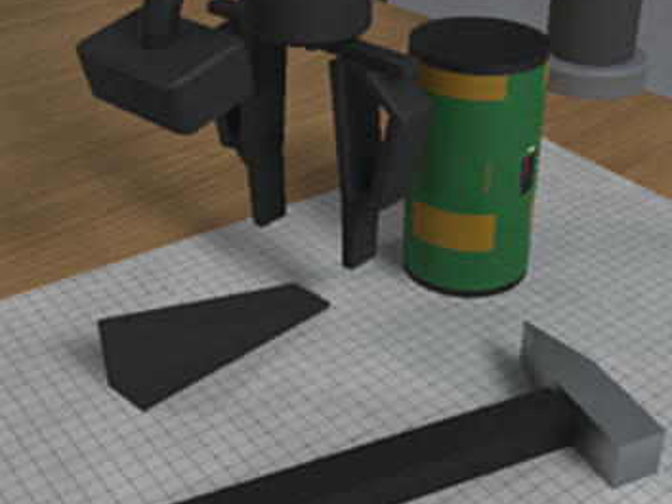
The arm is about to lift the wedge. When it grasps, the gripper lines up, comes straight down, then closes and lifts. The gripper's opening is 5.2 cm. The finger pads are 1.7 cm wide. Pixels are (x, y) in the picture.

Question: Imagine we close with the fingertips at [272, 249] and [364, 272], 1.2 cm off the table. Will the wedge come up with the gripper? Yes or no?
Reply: No
